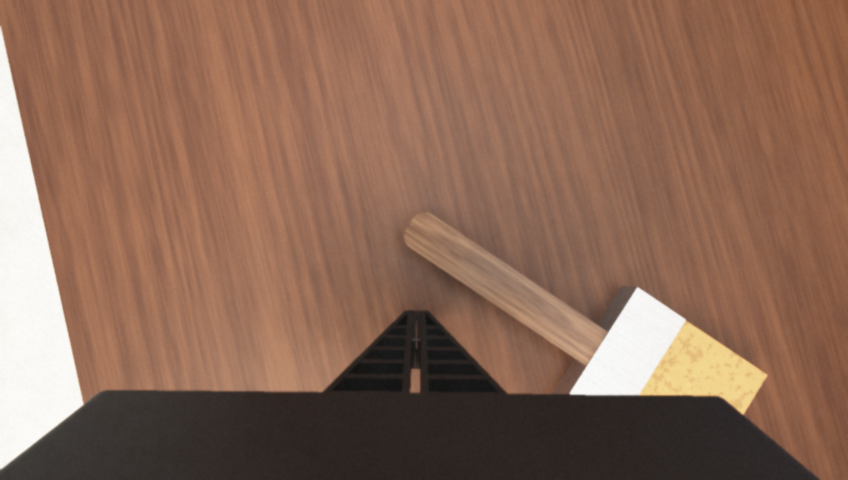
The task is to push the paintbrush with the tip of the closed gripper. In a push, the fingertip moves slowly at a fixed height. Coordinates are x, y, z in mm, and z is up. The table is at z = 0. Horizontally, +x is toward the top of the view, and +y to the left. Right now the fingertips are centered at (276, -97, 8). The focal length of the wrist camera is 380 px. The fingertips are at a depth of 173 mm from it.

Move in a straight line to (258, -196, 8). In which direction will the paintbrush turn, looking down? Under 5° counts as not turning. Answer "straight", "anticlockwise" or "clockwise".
straight

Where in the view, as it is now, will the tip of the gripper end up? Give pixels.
(633, 361)

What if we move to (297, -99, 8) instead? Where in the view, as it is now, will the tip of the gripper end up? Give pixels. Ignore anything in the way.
(420, 277)

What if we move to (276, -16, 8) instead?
(238, 324)

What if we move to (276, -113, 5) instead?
(450, 322)

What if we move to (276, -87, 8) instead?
(395, 323)

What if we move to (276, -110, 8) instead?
(445, 323)

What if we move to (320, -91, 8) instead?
(404, 227)
